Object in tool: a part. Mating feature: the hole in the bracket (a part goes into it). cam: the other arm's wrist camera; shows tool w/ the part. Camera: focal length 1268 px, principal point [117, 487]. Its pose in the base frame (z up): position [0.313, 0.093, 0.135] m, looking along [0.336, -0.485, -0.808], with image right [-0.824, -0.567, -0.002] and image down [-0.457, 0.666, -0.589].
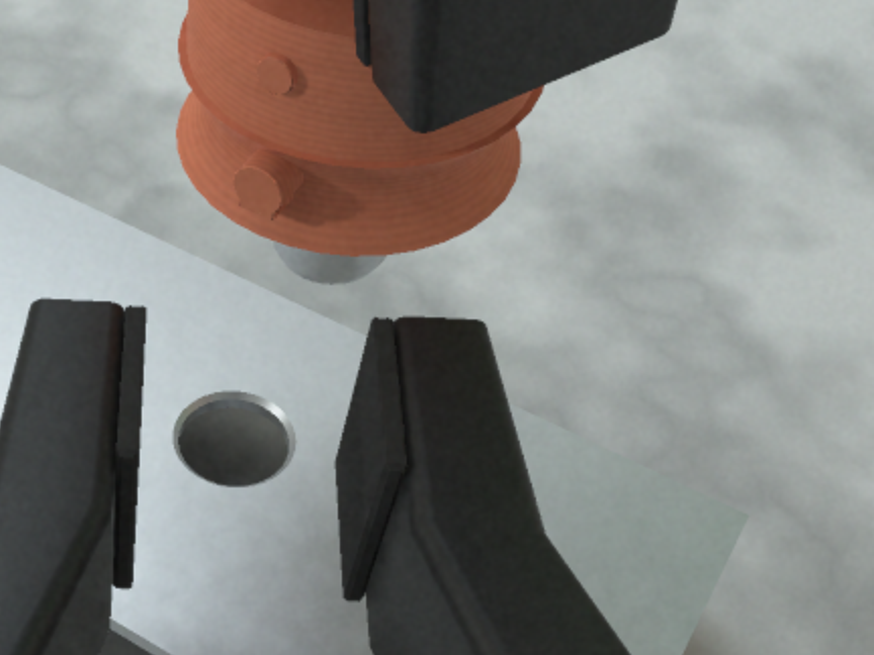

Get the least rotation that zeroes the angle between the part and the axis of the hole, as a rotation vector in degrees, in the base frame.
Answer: [1, -1, 0]
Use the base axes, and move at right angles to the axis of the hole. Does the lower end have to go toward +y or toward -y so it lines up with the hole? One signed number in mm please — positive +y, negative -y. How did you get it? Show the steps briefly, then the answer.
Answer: Move to the right ≈ -7.2 mm, along [-0.91, -0.41, 0.00]
Move further from the camera ≈ -2.8 mm, along [0.41, -0.91, 0.00]
y: -7.2 × -0.41 + -2.8 × -0.91 = 5.5 mm
So: 5.5
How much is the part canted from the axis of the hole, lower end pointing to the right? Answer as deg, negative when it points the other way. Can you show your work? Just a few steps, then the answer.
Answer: Lower end at [329, 247]
20 mm back along its center line: [355, 80]
If it were straight, that would be at [359, 79]
The difference has a component of 4.0 px to the left
At about 11.41 px/mm, that's 4.0 / 11.41 = 0.4 mm
Its tail end leans asin(0.4 / 20) = 1° that way, so its lower end points to the right
So: 1
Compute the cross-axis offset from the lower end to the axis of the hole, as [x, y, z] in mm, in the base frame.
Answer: [5.5, 5.5, 0.0]
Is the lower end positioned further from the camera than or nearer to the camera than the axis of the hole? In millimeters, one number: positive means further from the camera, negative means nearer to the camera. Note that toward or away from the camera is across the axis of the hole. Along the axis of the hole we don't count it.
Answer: 2.8
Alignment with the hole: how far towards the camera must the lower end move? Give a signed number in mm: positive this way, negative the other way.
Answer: 2.8
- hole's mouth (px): [234, 437]
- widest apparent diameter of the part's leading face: 105 px
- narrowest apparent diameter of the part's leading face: 72 px
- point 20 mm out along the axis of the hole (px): [247, 321]
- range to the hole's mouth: 15.2 cm
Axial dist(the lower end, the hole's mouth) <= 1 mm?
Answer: no
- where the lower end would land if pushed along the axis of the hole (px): [296, 428]
